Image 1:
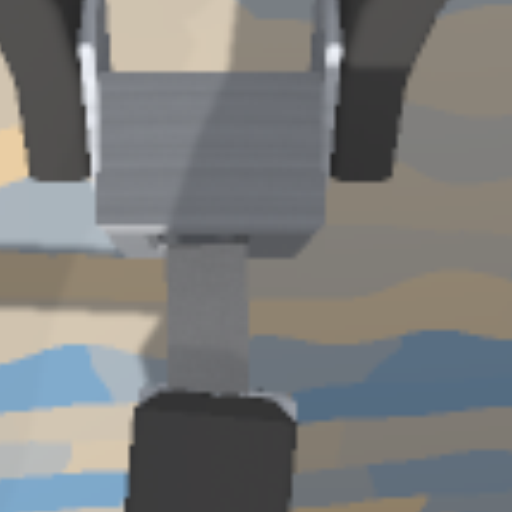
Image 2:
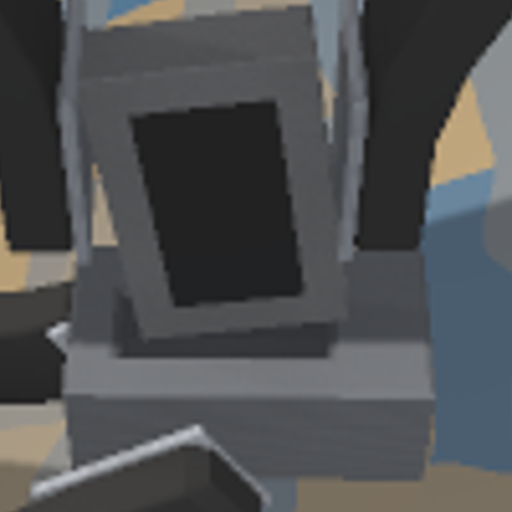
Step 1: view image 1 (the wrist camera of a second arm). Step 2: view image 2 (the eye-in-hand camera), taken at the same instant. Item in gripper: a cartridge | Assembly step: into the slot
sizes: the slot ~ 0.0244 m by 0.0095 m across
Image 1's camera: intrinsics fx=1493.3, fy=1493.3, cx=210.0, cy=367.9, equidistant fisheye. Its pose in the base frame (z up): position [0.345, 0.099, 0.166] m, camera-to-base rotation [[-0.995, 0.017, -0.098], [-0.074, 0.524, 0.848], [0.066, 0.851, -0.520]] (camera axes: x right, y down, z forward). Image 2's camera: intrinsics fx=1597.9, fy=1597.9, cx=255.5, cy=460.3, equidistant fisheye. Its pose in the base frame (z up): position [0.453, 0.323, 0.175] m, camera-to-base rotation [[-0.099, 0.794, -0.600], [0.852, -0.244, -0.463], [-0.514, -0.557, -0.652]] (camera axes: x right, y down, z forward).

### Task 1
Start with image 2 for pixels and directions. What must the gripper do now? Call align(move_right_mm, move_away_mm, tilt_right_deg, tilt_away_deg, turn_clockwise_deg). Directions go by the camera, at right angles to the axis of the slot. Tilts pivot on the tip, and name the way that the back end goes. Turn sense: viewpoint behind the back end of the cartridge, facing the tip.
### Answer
align(-2.2, -1.2, 8, -1, 1)
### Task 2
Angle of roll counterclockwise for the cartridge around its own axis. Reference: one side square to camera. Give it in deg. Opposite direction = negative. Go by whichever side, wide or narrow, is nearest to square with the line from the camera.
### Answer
-6.8
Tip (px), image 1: [208, 263]
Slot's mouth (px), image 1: [198, 244]
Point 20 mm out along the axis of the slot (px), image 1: [198, 417]
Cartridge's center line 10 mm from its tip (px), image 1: [210, 348]
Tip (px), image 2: [244, 302]
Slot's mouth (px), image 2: [224, 322]
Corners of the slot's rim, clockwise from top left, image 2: [122, 291], [328, 293], [330, 354], [118, 352]
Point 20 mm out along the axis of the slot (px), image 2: [225, 200]
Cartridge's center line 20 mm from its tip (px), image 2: [220, 177]
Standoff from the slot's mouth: 2 mm
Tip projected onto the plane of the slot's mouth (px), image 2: [244, 315]
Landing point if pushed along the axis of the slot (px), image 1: [208, 245]
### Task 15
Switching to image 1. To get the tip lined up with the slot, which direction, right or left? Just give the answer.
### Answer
Left
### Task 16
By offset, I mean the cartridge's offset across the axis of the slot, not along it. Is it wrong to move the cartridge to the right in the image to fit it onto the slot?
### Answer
Yes
